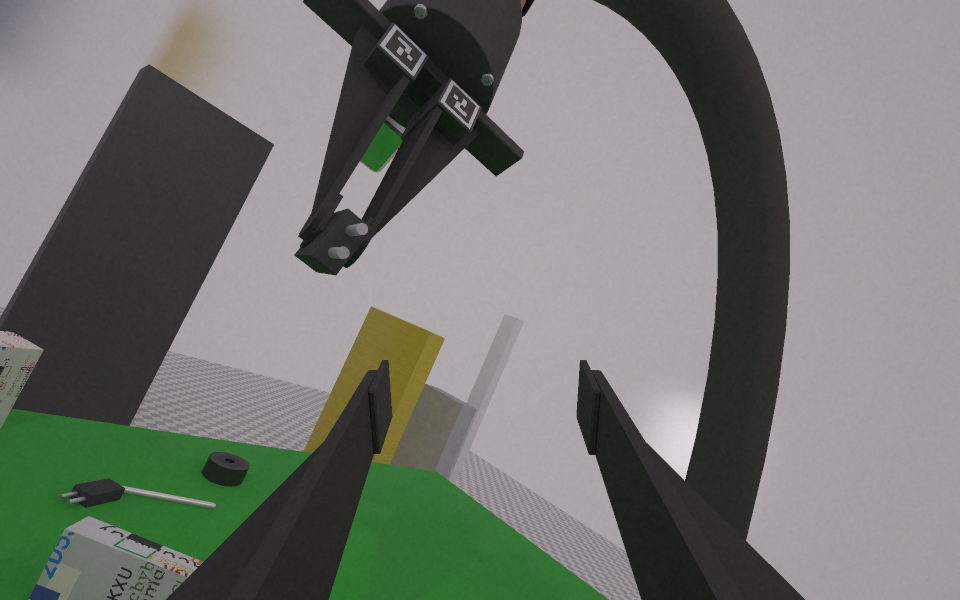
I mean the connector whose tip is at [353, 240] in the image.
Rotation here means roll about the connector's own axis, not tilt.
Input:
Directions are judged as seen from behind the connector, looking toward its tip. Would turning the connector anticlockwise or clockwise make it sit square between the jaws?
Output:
Clockwise
